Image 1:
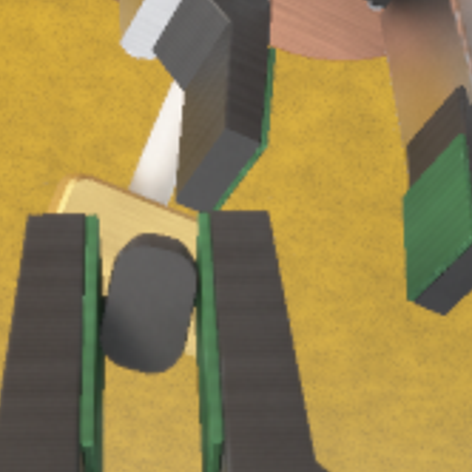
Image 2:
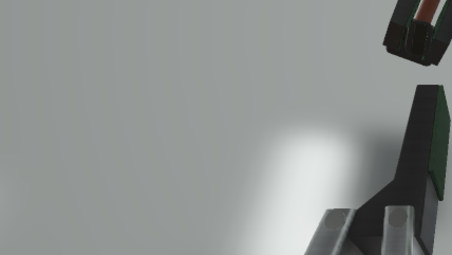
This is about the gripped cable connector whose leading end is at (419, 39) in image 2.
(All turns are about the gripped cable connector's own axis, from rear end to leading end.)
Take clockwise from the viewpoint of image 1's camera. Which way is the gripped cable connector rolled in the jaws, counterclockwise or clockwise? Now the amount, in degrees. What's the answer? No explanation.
13° clockwise

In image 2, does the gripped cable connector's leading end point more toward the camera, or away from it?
Toward
